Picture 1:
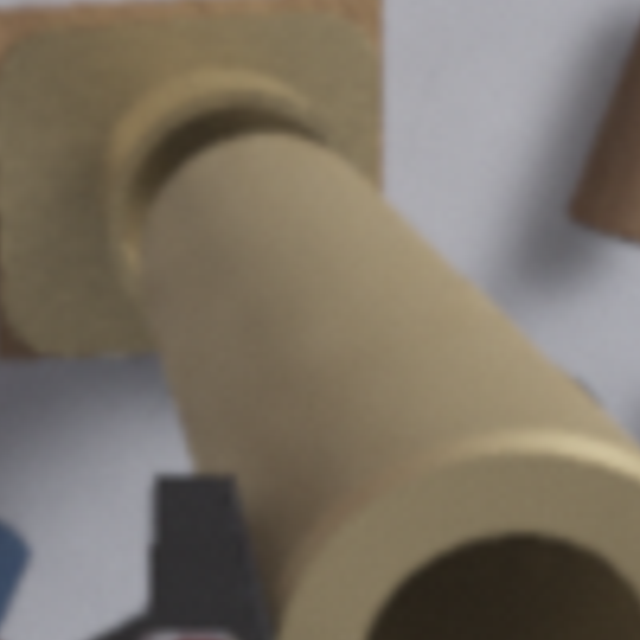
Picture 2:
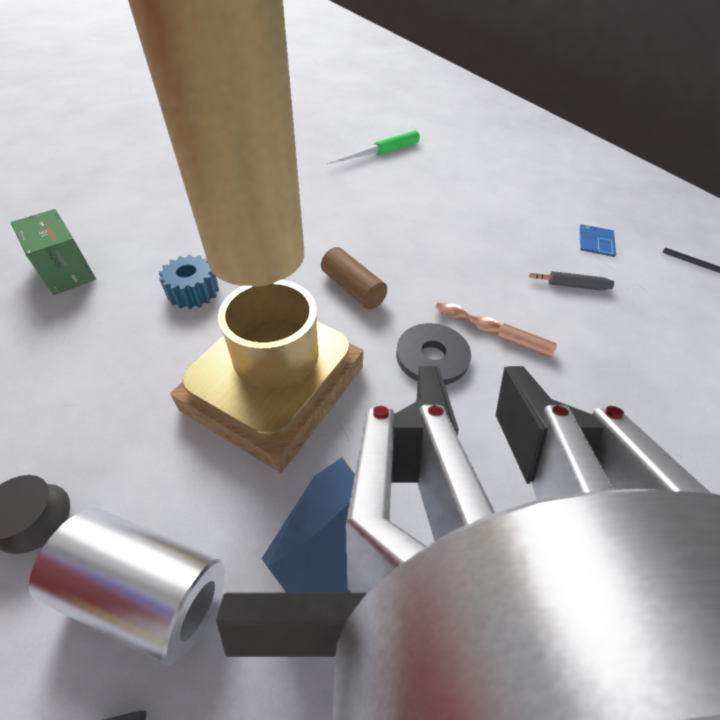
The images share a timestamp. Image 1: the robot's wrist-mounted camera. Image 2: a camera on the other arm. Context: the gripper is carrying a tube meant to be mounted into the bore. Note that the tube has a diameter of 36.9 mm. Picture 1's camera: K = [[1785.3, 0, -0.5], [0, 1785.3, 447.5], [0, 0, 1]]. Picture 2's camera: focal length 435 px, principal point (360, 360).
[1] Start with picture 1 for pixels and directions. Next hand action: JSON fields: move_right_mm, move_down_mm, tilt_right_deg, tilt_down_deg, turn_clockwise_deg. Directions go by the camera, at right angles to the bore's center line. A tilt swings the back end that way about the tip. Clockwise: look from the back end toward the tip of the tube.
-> {"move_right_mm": 0.0, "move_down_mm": 0.1, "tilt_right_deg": 0, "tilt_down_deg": 0, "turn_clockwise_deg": 0}
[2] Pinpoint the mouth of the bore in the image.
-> (237, 220)
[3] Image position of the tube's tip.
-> (263, 260)
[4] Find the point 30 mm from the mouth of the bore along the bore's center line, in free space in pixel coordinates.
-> (262, 259)
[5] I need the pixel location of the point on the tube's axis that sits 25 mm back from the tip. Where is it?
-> (288, 302)
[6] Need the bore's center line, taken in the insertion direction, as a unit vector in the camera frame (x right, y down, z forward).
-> [0.00, -0.31, 0.95]
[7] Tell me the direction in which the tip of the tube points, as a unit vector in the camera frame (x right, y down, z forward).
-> [0.01, -0.32, 0.95]
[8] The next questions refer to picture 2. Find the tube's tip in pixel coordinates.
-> (256, 254)
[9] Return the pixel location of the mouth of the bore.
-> (267, 311)
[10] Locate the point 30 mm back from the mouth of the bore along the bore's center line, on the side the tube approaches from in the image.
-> (257, 255)
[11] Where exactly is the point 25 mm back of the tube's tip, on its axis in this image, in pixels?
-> (245, 195)
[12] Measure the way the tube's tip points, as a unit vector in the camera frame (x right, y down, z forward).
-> [-0.03, 0.62, 0.78]
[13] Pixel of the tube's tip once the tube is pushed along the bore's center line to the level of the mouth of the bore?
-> (267, 311)
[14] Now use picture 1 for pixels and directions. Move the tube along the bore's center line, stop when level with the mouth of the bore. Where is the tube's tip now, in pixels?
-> (237, 220)
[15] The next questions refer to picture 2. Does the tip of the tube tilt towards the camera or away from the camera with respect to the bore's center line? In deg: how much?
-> 0.6° away
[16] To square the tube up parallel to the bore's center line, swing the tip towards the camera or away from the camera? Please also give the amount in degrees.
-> 0.6° towards
